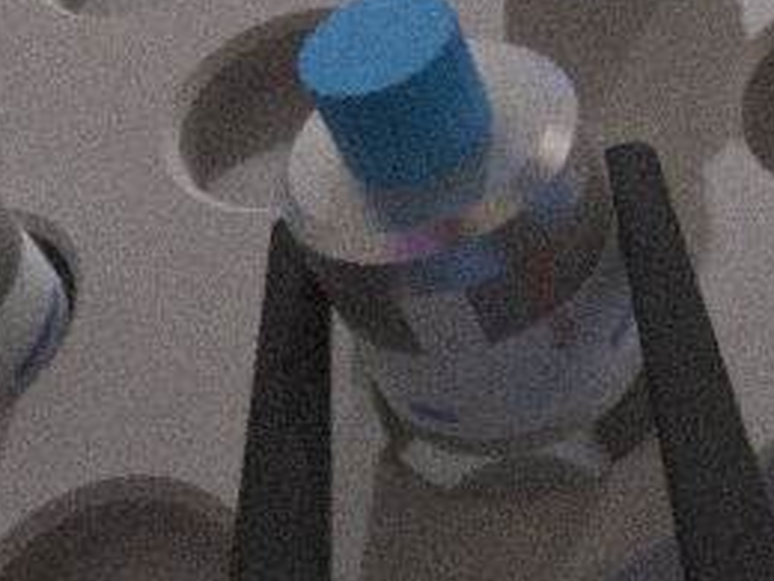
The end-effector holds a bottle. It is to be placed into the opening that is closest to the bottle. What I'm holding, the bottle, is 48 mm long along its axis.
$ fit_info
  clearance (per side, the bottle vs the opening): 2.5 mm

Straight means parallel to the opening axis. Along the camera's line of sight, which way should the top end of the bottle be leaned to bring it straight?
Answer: Toward the camera
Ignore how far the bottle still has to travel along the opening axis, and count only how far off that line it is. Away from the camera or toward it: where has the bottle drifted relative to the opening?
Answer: Toward it
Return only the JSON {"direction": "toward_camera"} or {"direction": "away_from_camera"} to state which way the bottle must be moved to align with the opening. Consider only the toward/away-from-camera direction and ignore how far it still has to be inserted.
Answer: {"direction": "away_from_camera"}
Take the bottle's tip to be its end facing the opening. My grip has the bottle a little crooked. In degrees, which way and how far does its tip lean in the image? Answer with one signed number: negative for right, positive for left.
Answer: -3.9°
